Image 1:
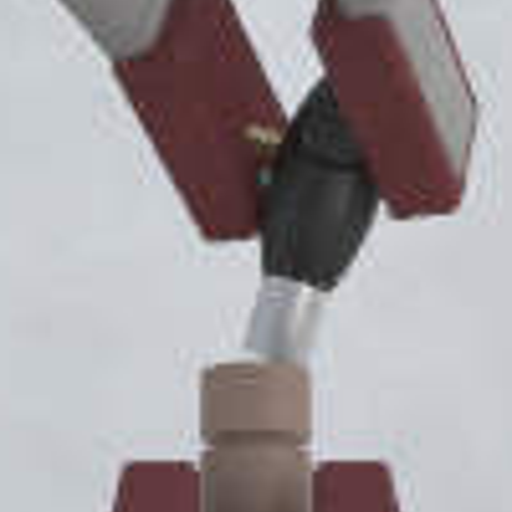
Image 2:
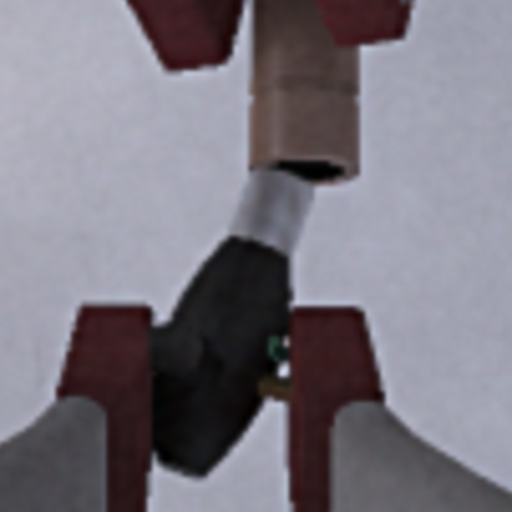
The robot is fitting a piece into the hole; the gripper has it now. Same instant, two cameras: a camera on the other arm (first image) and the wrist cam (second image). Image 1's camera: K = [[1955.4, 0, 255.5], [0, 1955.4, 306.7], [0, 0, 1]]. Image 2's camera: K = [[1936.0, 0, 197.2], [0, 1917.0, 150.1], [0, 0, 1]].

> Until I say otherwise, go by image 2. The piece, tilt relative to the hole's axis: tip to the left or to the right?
right
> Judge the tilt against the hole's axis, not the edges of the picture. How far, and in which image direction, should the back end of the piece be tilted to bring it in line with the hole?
18° to the right
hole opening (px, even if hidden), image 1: (255, 373)
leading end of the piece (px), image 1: (274, 358)
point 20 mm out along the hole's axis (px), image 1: (255, 156)
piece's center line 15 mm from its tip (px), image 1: (322, 194)
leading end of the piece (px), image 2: (282, 181)
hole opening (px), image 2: (304, 171)
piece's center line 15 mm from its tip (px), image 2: (225, 340)
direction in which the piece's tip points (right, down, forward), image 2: [0.33, -0.89, 0.31]
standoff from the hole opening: 1.1 mm
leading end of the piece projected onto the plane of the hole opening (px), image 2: (282, 170)
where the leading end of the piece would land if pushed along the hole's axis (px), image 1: (274, 370)
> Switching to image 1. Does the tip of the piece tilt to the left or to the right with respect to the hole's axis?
left
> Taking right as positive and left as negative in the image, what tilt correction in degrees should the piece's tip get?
16°
